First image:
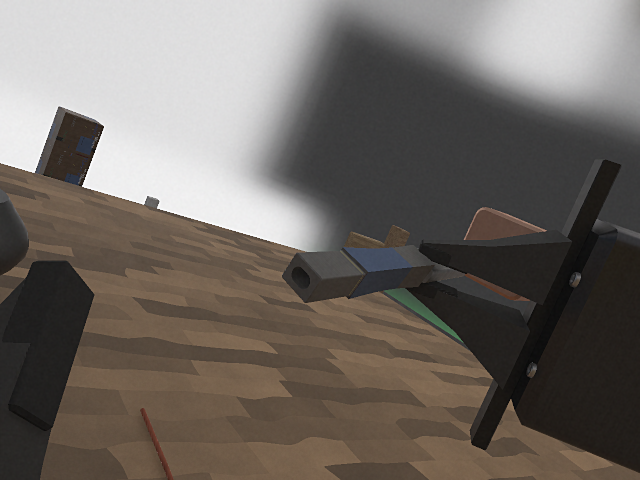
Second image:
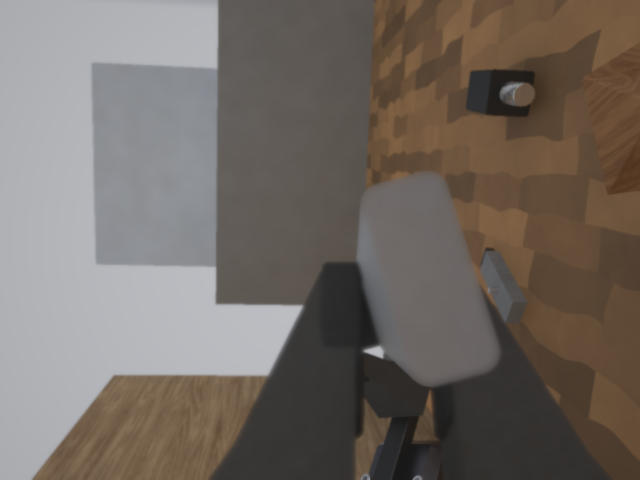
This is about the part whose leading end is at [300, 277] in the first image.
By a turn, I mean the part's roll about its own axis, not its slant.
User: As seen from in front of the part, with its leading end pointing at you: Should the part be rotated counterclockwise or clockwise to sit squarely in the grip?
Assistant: Counterclockwise
